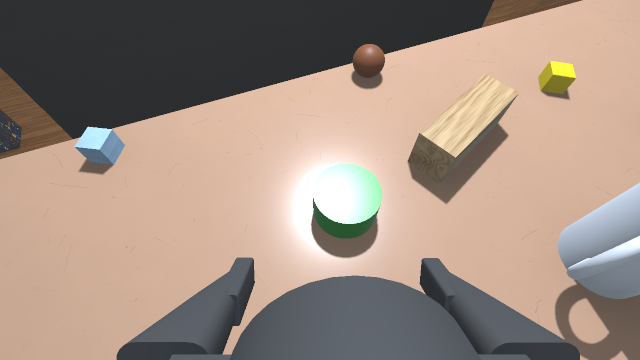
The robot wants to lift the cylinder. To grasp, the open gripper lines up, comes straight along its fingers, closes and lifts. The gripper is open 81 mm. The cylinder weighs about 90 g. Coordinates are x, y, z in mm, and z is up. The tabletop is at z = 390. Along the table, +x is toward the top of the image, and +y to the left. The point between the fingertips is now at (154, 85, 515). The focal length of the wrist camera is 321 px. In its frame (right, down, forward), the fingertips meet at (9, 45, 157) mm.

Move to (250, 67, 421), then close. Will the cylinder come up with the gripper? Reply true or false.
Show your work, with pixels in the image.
Open fingertips: (303, 193) and (393, 194)
Their height above the table: 31 mm
Way in: clear.
The fingers overlap it by 9 mm from their tips.
Width at the pads: 61 mm
Once gripped, the pads press on it head-on.
Weight: about 90 g
Center of mass: (346, 200)
The pads can hold that.
Answer: true
